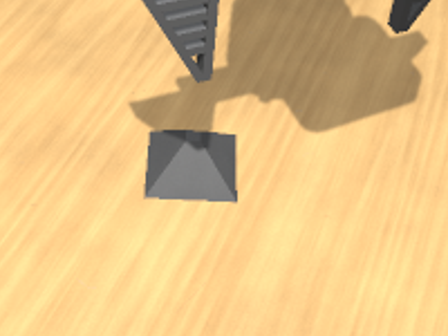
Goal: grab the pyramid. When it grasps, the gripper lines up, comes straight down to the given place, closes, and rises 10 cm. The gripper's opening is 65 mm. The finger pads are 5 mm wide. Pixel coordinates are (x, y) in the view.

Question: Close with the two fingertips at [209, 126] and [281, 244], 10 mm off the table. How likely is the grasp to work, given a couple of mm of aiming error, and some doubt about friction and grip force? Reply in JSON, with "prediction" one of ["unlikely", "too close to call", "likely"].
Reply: {"prediction": "unlikely"}
